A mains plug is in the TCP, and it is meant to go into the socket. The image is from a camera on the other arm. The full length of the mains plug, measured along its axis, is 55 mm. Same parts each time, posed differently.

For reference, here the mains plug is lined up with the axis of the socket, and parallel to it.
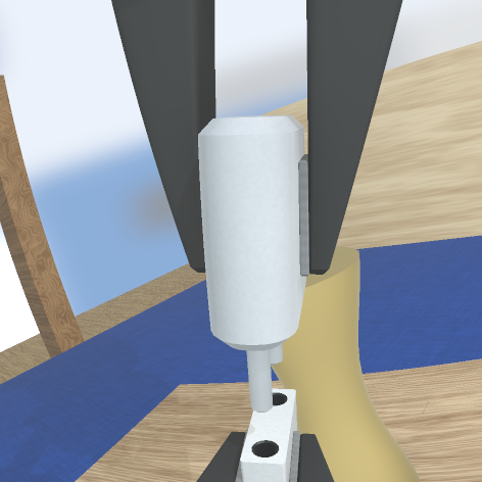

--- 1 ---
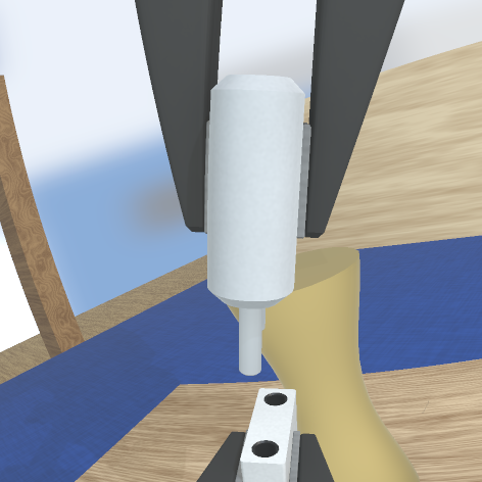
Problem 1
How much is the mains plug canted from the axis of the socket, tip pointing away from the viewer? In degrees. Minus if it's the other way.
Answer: 1
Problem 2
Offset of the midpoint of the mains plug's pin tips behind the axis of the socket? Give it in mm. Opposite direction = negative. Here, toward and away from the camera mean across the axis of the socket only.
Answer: 3.3
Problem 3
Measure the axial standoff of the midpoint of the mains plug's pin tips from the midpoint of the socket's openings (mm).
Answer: 17.7

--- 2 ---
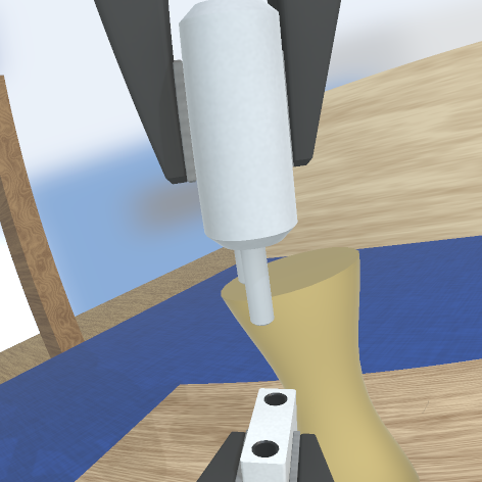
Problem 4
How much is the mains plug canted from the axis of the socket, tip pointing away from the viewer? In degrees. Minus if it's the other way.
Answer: 4
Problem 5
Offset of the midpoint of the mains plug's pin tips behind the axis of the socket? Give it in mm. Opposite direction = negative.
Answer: 1.3
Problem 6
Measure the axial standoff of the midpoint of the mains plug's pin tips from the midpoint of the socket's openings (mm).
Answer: 30.0

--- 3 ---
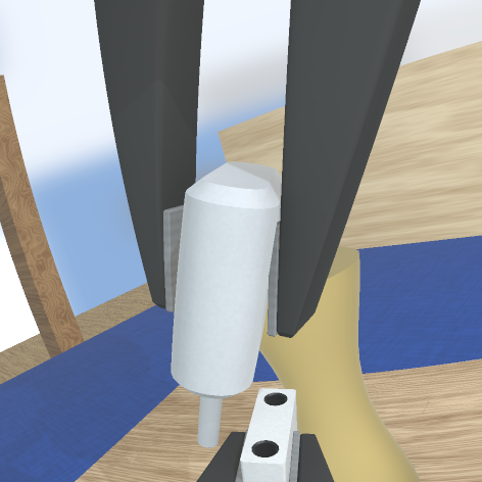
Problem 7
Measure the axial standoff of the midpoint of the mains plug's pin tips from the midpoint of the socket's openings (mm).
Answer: 1.3

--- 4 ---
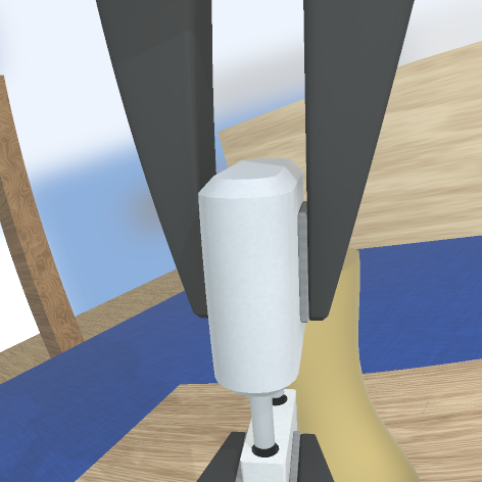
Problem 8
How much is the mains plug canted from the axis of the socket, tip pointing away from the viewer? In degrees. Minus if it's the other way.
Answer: 0
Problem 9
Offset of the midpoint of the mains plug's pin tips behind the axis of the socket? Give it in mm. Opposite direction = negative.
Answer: -0.3
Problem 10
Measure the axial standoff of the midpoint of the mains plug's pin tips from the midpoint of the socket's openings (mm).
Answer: 1.5

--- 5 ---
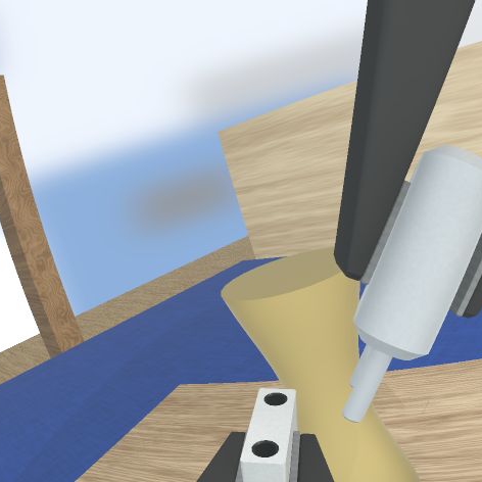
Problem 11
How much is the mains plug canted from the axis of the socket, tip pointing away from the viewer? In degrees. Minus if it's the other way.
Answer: -10
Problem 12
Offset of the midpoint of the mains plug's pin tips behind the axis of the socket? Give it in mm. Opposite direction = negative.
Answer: -0.8
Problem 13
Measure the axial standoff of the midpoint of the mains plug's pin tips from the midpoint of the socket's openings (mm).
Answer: 6.2

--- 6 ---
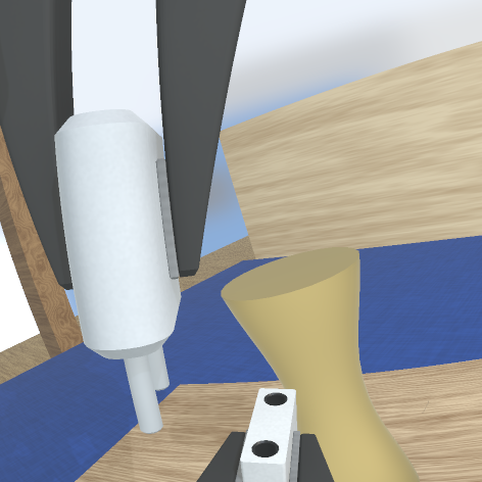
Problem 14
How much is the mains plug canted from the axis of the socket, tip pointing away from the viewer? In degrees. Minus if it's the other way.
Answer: -8
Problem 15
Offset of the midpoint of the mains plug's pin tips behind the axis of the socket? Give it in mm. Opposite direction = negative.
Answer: -5.9
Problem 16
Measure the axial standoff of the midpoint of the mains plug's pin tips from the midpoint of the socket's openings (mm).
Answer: 11.5

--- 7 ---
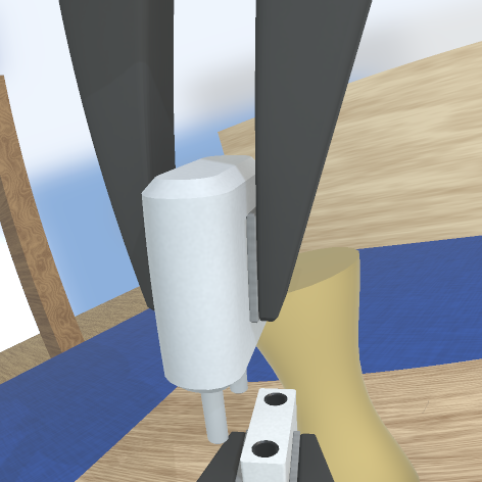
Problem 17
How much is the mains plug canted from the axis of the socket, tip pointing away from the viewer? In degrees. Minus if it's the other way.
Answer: 1
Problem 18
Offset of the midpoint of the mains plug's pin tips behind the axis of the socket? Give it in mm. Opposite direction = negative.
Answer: 1.8
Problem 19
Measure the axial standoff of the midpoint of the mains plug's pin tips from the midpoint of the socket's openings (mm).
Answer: 2.1
